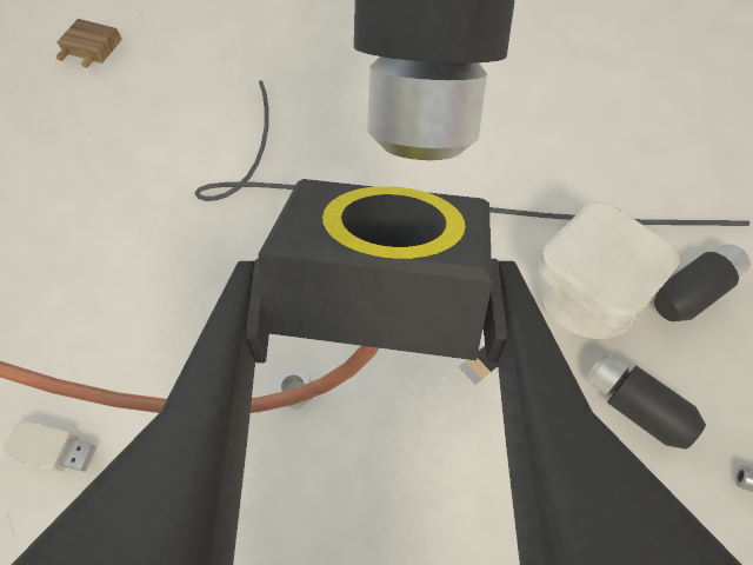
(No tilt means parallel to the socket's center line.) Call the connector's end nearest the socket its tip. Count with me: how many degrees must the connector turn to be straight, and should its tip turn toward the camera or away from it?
7 degrees, away from the camera.
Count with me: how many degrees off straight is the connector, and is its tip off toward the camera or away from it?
7 degrees, toward the camera.
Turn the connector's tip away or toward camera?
away
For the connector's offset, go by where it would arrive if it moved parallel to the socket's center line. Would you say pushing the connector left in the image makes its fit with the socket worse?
No
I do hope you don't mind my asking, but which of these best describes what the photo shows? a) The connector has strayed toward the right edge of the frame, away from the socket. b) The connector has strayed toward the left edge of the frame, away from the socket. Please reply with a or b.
a
